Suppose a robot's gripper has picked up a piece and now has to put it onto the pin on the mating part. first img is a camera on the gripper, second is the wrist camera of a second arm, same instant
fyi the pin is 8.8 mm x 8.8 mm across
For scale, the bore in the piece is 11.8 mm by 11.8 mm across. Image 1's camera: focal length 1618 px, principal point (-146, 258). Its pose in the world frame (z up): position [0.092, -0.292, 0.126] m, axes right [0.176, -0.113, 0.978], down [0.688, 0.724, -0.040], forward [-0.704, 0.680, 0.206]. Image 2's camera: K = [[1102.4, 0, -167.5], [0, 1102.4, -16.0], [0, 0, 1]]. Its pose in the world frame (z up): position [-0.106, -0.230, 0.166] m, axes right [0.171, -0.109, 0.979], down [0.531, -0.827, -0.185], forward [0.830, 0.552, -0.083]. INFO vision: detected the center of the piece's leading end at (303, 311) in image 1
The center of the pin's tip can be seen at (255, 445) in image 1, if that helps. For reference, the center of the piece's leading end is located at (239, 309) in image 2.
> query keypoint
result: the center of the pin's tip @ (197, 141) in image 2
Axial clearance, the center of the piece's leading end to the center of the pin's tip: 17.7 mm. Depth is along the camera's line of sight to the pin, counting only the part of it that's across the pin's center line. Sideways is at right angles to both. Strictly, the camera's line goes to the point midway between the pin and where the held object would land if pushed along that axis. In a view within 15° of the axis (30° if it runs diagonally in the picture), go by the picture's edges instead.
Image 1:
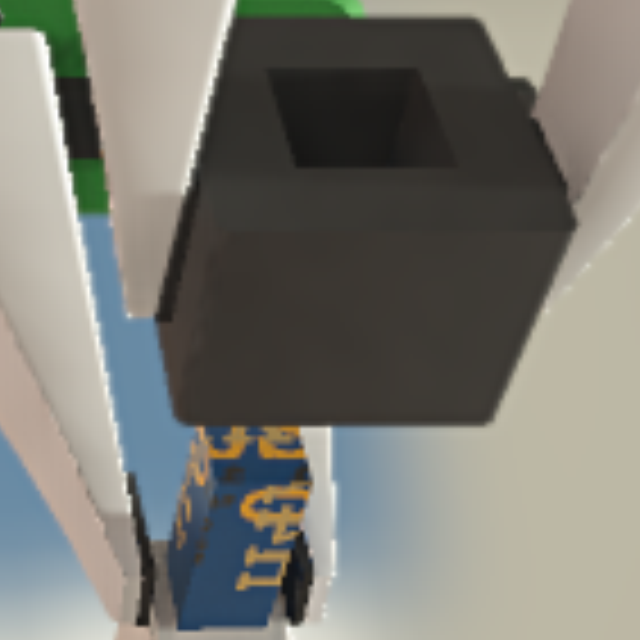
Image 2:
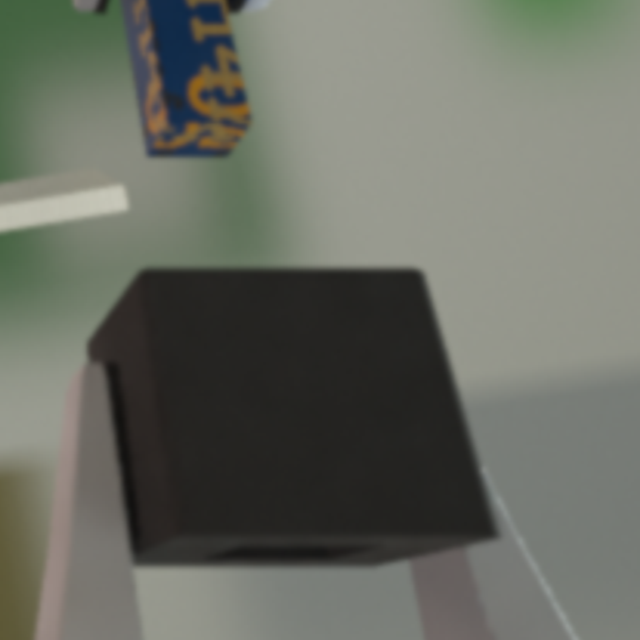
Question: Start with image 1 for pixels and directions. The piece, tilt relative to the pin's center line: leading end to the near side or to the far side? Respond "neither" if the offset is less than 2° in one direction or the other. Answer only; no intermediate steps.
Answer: neither
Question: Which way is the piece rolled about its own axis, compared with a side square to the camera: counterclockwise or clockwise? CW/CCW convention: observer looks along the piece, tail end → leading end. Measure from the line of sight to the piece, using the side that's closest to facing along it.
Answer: counterclockwise
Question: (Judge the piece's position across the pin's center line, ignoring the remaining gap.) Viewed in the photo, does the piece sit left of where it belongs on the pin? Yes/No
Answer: No
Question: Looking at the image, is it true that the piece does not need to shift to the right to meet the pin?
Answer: Yes
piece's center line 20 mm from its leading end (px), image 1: (355, 128)
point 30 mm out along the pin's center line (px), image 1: (323, 203)
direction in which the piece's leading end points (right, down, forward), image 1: [0.00, 0.72, 0.70]
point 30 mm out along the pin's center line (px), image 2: (256, 443)
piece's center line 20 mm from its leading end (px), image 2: (284, 538)
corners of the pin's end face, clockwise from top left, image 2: (167, 123), (252, 123), (226, 157), (146, 157)
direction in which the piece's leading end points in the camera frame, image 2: [0.00, -0.84, 0.54]
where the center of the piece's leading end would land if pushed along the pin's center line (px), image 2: (205, 141)
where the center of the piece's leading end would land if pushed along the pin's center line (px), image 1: (264, 445)
